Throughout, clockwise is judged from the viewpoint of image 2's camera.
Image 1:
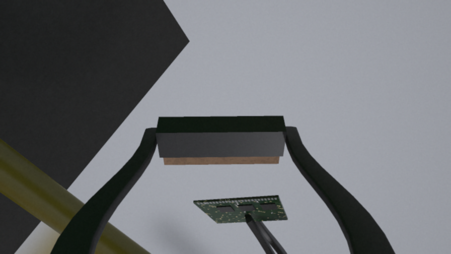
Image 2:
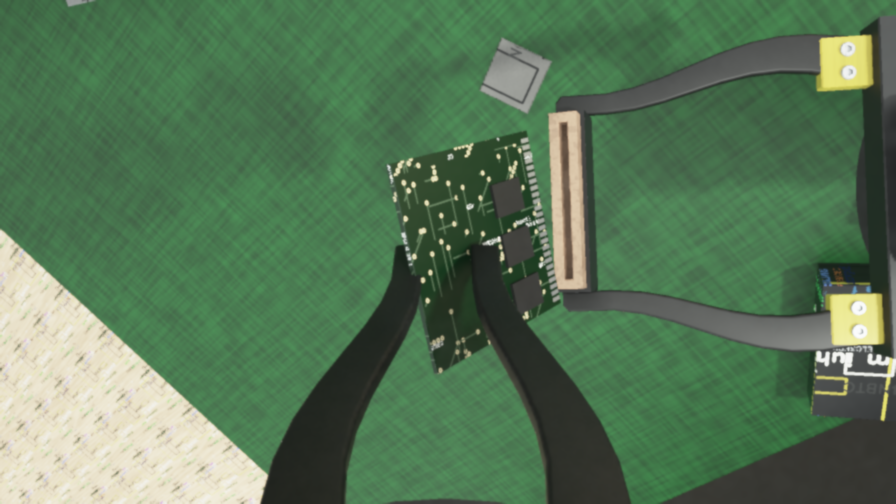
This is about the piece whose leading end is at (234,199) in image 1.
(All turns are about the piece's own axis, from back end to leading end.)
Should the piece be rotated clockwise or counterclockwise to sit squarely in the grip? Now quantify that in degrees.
clockwise, 16.5°
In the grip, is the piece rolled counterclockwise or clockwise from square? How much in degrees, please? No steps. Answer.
counterclockwise, 16.5°
